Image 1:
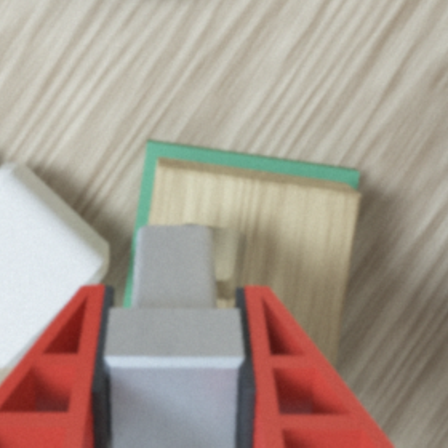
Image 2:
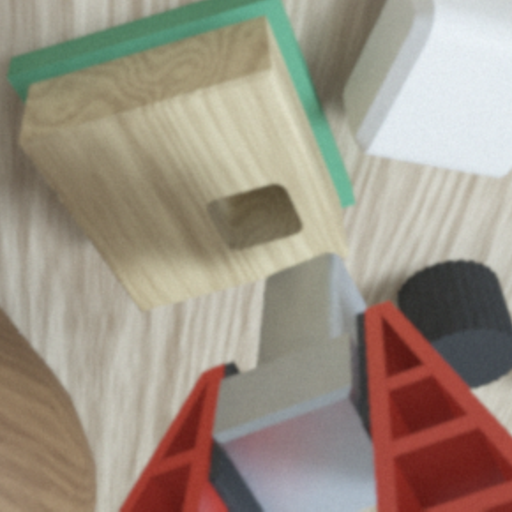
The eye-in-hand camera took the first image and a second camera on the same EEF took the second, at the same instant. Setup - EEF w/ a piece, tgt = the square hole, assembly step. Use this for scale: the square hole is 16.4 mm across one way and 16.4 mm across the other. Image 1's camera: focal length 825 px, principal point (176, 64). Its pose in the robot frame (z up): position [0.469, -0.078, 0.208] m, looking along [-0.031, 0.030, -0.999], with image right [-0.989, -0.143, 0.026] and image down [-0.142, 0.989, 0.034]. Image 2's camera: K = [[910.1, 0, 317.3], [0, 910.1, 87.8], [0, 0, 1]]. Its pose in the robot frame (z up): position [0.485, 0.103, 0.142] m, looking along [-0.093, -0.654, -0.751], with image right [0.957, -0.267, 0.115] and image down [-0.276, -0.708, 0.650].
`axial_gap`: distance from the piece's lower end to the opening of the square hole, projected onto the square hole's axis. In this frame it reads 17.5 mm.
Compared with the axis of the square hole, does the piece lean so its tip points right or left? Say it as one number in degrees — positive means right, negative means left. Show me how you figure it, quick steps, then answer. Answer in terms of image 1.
Tip at (174, 255)
30 mm back along its center line: (174, 358)
If it were straight, that would be at (179, 302)
The difference has a component of 5.0 px left
At about 5.88 px/mm, that's 5.0 / 5.88 = 0.9 mm
Its tail end leans asin(0.9 / 30) = 2° that way, so its tip points right
Answer: 2
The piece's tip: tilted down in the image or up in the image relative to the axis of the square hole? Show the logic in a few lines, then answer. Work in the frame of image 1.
Tip at (174, 255)
30 mm back along its center line: (174, 358)
If it were straight, that would be at (179, 302)
The difference has a component of 59.6 px down in the image
At about 5.81 px/mm, that's 59.6 / 5.81 = 10.3 mm
Its tail end leans asin(10.3 / 30) = 20° that way, so its tip points up in the image
Answer: up
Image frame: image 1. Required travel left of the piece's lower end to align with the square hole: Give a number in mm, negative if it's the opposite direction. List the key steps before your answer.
Tip at (174, 255), square hole at (208, 261)
Gap along the axis ≈ 17.5 mm
Pushed straight in, it lands at (173, 234)
Its miss has a component of 35.2 px left
Scale that way ≈ 4.41 px/mm
Offset = 35.2 / 4.41 = 8.0 mm
Answer: -8.0
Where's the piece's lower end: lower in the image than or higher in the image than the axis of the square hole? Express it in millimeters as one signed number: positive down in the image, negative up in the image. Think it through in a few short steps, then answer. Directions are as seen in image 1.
Tip at (174, 255), square hole at (208, 261)
Gap along the axis ≈ 17.5 mm
Pushed straight in, it lands at (173, 234)
Its miss has a component of 27.4 px up in the image
Scale that way ≈ 4.38 px/mm
Offset = 27.4 / 4.38 = 6.3 mm
Answer: -6.3
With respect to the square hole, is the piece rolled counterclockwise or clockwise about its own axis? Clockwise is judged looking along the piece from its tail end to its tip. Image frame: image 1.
counterclockwise
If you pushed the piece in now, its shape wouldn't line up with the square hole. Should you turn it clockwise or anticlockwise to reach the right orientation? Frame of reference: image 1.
Turn it clockwise.
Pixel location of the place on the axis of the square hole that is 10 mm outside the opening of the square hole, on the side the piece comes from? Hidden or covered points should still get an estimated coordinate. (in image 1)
(211, 274)
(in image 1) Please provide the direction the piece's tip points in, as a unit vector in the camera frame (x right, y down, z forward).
[0.00, -0.37, 0.93]
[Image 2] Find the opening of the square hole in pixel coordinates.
(255, 218)
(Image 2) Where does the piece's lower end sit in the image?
(315, 293)
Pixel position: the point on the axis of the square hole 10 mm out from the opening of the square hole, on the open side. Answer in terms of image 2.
(259, 258)
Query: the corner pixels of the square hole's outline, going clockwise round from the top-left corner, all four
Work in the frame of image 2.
(201, 203), (283, 180), (306, 232), (229, 253)
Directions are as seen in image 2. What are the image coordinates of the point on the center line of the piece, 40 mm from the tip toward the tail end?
(313, 454)
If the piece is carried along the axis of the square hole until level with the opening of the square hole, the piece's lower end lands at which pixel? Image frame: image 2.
(305, 222)
